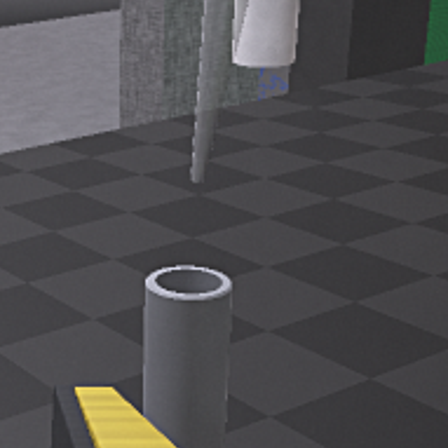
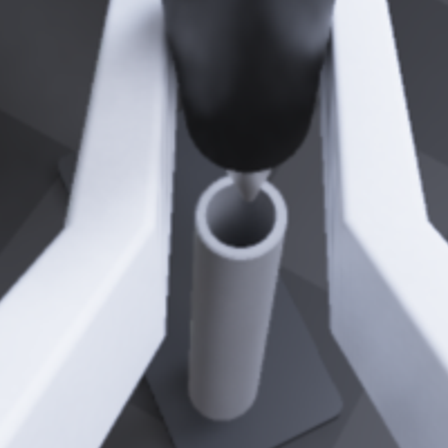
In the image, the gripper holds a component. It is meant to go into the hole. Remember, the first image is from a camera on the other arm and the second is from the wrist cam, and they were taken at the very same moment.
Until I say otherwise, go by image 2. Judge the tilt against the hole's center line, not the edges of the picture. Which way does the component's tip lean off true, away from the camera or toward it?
Away

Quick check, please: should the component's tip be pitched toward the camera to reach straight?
Yes

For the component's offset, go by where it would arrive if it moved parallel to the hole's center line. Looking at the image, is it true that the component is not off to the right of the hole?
No

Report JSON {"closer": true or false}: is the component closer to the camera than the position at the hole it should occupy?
{"closer": true}

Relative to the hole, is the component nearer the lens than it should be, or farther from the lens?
Nearer
